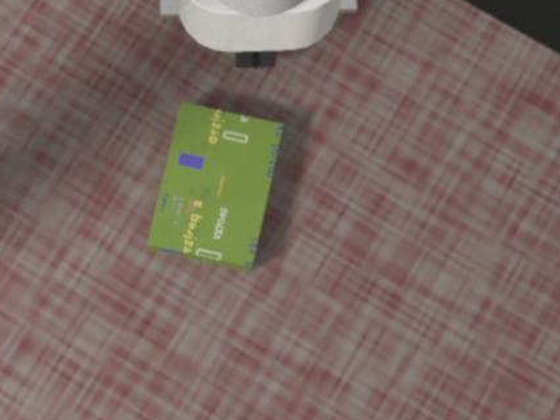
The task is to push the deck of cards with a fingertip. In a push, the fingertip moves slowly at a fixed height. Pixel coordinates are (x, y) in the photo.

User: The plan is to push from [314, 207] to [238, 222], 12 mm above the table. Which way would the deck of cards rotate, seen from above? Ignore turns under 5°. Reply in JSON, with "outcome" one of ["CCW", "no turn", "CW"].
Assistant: {"outcome": "CW"}
